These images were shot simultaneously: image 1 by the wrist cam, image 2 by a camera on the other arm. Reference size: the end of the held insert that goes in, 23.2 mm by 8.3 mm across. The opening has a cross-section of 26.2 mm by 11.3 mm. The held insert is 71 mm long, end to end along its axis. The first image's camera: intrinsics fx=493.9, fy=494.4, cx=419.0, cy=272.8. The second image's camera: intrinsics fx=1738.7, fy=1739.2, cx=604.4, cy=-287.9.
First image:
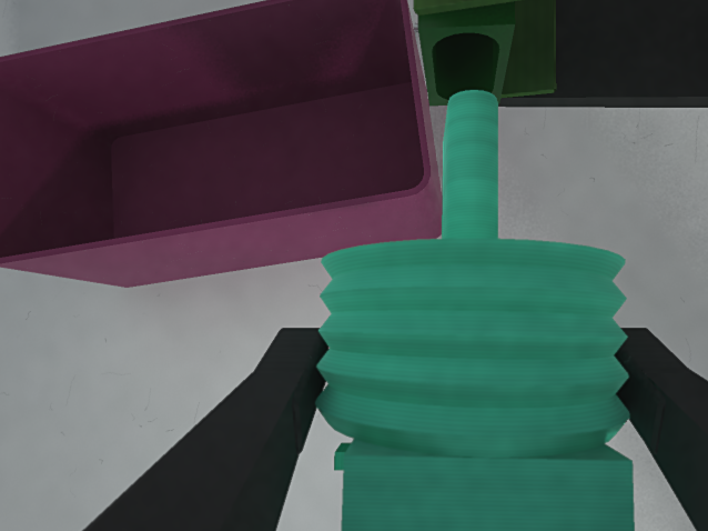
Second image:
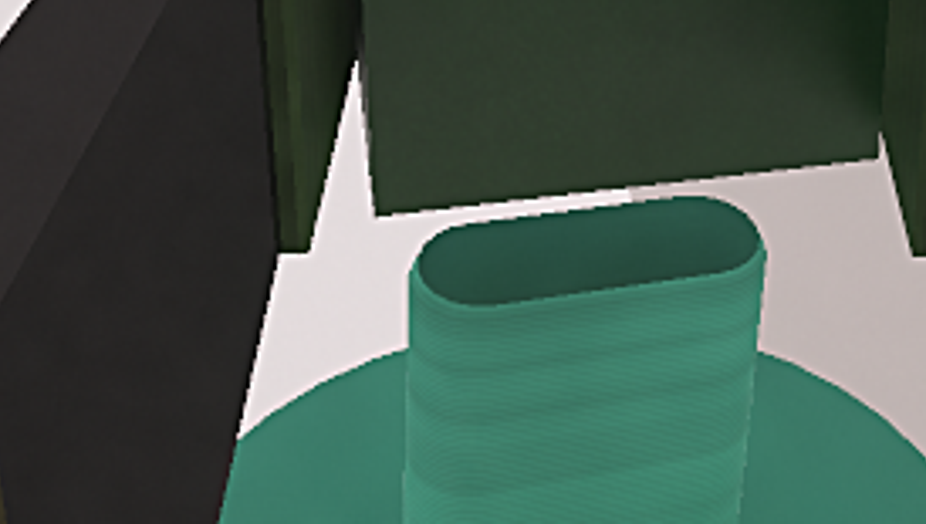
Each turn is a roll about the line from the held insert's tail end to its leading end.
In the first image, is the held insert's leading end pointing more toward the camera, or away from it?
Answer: Away
